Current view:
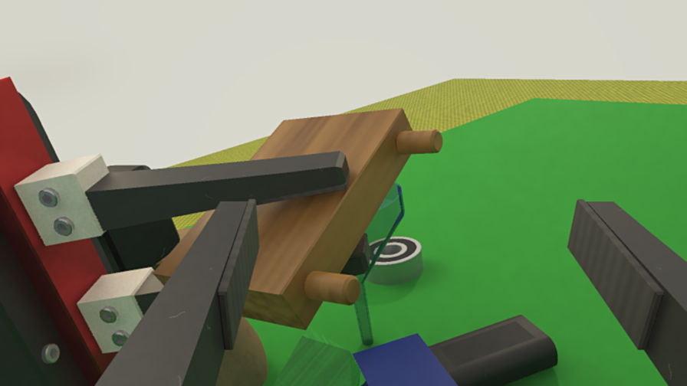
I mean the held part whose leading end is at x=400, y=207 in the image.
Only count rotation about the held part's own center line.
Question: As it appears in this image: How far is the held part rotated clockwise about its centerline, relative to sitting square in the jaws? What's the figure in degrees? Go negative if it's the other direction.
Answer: -15.8

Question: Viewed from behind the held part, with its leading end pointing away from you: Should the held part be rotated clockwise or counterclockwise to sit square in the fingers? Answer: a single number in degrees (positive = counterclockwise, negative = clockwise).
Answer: 15.8
